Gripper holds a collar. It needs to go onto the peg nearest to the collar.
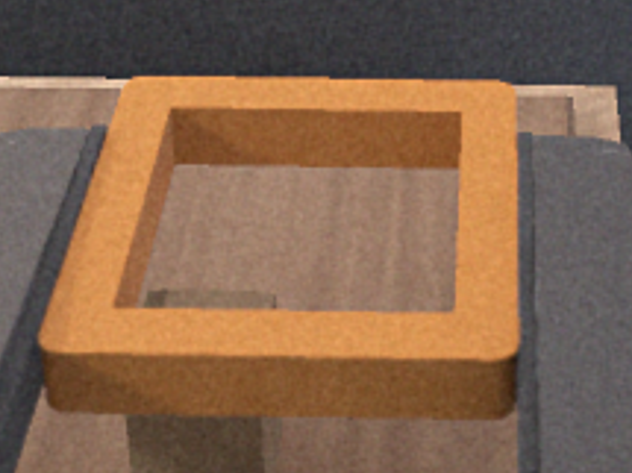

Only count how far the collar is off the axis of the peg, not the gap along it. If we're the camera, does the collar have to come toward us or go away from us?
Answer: toward us

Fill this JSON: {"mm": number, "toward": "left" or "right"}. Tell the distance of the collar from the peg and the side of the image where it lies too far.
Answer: {"mm": 6.7, "toward": "right"}
